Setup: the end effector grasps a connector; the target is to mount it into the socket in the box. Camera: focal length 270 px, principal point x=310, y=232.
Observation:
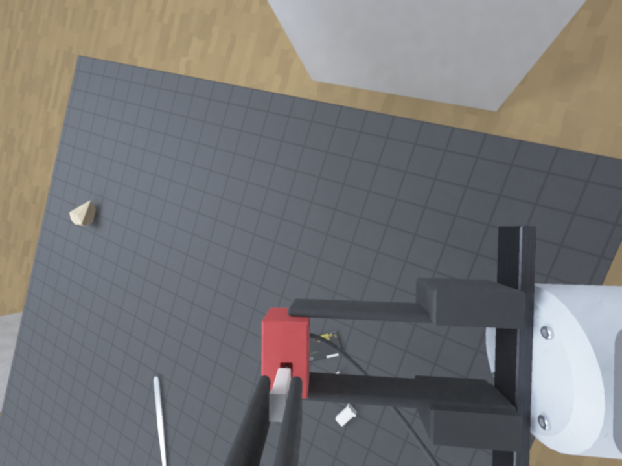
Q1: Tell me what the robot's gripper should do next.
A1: It's lined up and straight, so guide it straight in.
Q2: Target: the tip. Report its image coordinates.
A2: x=284, y=377
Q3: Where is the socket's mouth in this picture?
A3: x=286, y=372
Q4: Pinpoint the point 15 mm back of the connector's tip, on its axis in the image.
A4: x=278, y=402
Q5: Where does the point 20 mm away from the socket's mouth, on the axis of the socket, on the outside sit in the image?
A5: x=278, y=403
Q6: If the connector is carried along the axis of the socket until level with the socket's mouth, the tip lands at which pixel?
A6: x=285, y=372
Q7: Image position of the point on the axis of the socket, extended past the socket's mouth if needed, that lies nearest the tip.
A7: x=284, y=377
